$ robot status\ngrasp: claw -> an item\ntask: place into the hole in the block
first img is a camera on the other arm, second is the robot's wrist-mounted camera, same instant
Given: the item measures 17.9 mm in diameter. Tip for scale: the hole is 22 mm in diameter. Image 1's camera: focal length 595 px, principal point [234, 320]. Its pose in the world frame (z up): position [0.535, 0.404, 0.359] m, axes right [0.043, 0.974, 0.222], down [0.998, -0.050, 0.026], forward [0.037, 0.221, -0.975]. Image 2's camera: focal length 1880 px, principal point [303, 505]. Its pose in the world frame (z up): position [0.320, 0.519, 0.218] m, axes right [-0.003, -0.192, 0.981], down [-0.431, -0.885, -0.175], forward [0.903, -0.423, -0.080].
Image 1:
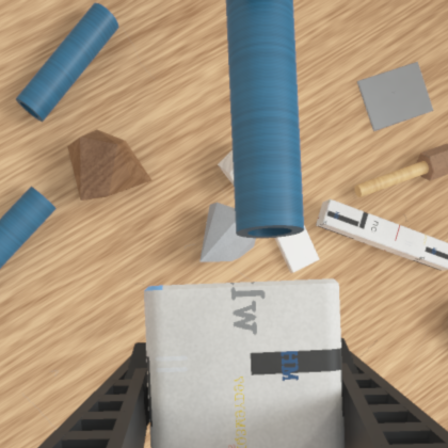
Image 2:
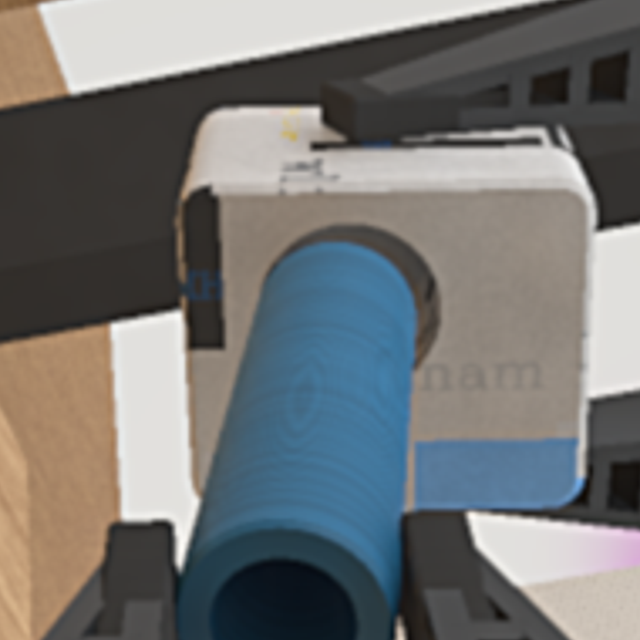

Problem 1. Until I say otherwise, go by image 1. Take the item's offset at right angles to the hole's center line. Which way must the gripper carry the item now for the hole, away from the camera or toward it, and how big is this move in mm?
Toward the camera, 2.0 mm.

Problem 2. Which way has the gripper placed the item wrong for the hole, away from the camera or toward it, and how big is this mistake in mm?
Away from the camera, 2.0 mm.

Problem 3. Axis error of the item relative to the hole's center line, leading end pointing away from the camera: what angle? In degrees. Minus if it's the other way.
-3

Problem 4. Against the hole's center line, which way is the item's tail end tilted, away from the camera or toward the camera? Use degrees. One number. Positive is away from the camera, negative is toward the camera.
3

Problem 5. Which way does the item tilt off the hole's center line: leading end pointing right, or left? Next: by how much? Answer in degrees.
0 degrees
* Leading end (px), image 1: [270, 232]
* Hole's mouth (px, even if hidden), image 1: [256, 286]
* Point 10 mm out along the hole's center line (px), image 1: [255, 247]
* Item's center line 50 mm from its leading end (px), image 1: [261, 44]
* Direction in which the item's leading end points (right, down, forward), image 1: [0.04, 1.00, -0.04]
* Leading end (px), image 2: [335, 319]
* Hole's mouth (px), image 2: [349, 312]
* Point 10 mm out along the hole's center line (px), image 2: [350, 341]
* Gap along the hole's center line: 14.1 mm
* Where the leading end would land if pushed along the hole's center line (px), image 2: [335, 278]
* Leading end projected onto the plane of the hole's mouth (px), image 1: [272, 286]
